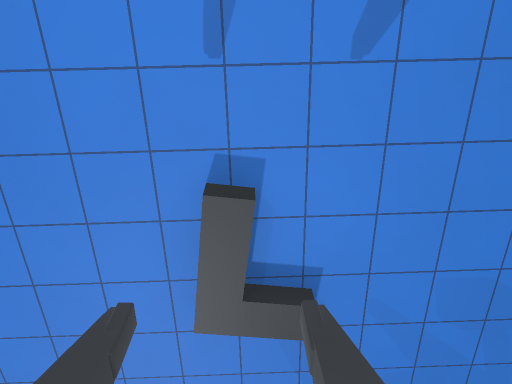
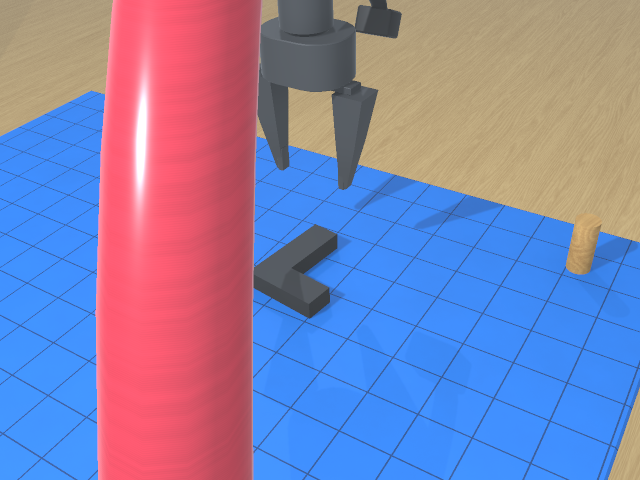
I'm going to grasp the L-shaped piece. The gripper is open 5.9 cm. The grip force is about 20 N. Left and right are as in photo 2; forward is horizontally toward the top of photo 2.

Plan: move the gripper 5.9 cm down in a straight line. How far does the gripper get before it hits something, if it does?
All the way
